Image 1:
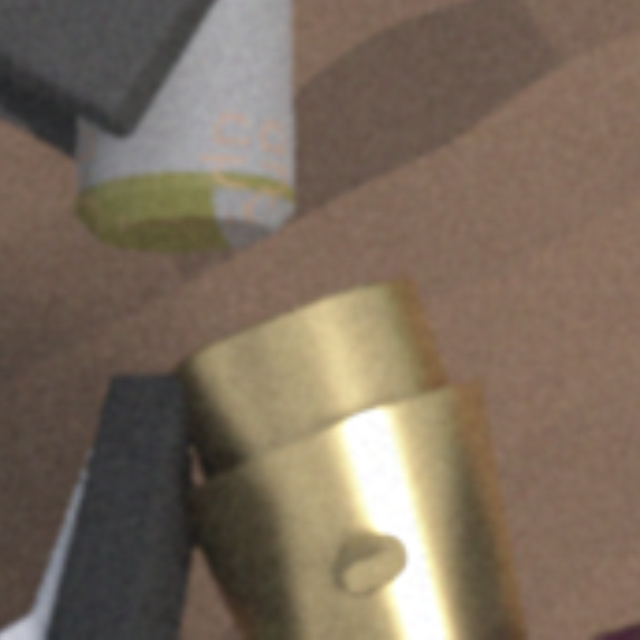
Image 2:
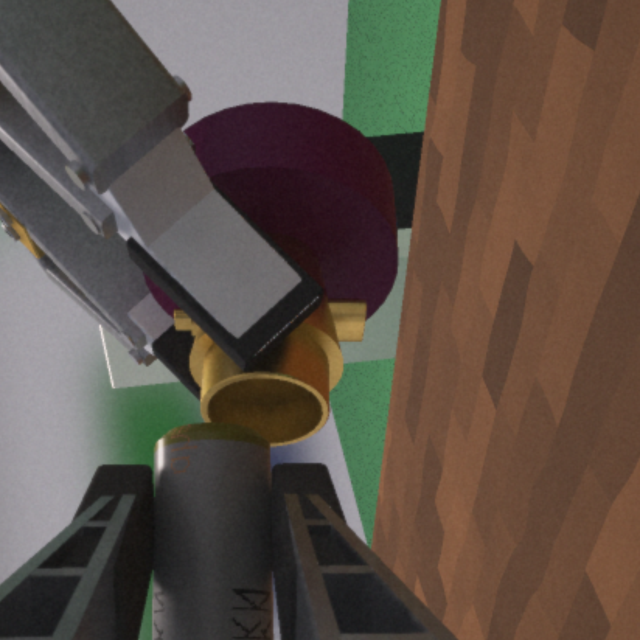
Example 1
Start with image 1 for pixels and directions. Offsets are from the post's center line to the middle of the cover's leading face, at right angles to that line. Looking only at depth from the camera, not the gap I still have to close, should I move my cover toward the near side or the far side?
Toward the near side.

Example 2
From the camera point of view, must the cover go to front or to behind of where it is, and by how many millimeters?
To front, 9 mm

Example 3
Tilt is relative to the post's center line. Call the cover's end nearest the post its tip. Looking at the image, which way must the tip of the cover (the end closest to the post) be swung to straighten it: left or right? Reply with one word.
right

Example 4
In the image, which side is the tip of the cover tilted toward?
Left

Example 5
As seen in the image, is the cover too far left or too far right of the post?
Too far right

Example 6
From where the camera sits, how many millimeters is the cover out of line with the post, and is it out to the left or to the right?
10 mm, to the right

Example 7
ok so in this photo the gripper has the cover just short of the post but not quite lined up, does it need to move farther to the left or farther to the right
farther to the left
